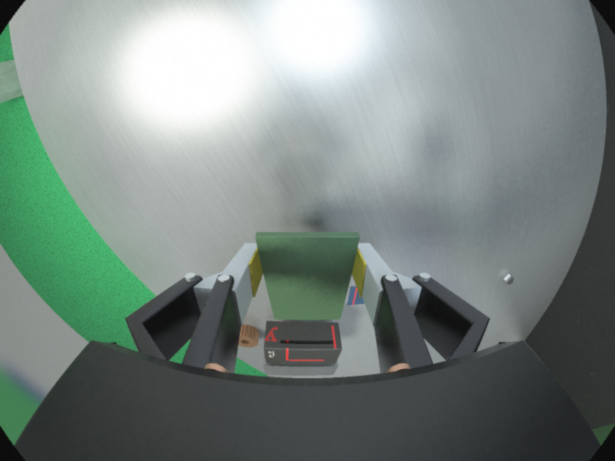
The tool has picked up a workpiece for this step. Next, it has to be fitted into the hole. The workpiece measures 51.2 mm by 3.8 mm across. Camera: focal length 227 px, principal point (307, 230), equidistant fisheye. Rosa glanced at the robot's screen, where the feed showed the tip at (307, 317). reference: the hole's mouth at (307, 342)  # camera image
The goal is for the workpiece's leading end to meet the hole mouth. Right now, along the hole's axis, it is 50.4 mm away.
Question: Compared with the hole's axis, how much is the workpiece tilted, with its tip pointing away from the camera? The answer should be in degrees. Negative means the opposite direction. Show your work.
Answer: If it were straight, the workpiece would be seen about 34° from end-on
It's seen about 27° from end-on
Its back end leans 34 - 27 = 7° nearer to the camera, so its tip points further from the camera
So: 7
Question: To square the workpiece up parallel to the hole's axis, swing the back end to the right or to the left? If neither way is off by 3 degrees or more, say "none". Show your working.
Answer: Tip at (307, 317)
50 mm back along its center line: (307, 280)
If it were straight, that would be at (314, 273)
The difference has a component of 5.3 px to the left
At about 1.63 px/mm, that's 5.3 / 1.63 = 3.3 mm
Its back end leans asin(3.3 / 50) = 4° that way, so its tip points to the right
So: Right
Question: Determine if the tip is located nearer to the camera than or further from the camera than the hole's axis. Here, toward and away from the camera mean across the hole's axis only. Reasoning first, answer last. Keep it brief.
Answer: Tip at (307, 317), hole at (307, 342)
Gap along the axis ≈ 50.4 mm
Pushed straight in, it lands at (302, 346)
Its miss has a component of 4.6 px nearer to the camera
Scale that way ≈ 0.89 px/mm
Offset = 4.6 / 0.89 = 5.2 mm
So: Nearer
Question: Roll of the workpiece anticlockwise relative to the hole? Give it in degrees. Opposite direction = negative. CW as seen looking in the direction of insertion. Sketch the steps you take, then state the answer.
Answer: Across its tip, its midline runs from (274, 317) to (340, 317)
Matched to the hole, that would run from (274, 318) to (340, 316)
So it's rolled about 2° clockwise
So: -2
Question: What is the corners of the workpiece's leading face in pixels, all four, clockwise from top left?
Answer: (274, 315), (339, 315), (340, 319), (274, 319)
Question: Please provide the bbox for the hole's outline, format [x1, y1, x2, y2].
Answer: [280, 339, 333, 343]
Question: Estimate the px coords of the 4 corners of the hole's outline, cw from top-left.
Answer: (280, 339), (333, 340), (333, 343), (280, 343)
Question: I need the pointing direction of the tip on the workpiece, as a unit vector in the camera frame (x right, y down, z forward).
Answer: [0.00, 0.75, 0.66]
